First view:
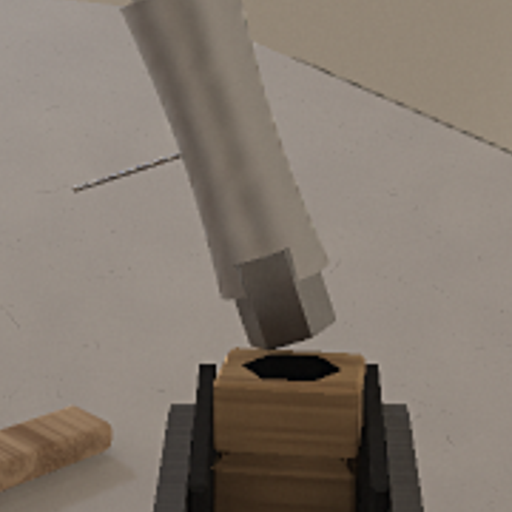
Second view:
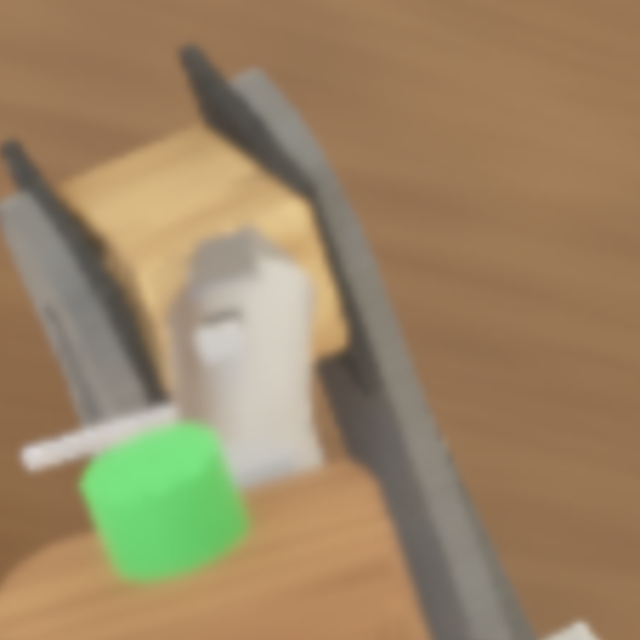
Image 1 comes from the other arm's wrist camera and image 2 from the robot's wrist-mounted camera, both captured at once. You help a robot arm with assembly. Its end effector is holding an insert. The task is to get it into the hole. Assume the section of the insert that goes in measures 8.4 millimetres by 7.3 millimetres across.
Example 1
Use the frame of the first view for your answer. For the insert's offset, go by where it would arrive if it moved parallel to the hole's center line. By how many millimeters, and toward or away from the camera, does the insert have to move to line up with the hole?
3 mm toward the camera.
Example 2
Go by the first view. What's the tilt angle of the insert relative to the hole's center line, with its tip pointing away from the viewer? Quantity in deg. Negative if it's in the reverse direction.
-1
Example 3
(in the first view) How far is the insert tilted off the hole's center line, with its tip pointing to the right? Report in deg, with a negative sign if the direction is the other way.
+20
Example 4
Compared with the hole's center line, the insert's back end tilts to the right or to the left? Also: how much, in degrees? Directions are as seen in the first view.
left, 20°
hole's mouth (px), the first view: [291, 367]
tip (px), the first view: [293, 334]
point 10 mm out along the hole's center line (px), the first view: [294, 259]
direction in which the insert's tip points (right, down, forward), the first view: [0.31, 0.90, 0.31]
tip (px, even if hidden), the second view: [240, 277]
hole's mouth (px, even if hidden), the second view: [246, 309]
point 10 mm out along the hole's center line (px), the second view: [294, 352]
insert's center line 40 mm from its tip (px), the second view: [240, 559]
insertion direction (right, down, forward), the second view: [-0.32, -0.43, 0.84]
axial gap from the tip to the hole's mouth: 2 mm
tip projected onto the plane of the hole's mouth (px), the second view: [230, 268]
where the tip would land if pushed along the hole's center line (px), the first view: [292, 357]
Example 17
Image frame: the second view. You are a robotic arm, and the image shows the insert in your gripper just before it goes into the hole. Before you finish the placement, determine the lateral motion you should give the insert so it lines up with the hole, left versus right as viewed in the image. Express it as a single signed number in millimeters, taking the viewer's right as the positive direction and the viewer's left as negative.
+1 mm
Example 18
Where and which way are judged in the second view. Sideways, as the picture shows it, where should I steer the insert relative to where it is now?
Further right
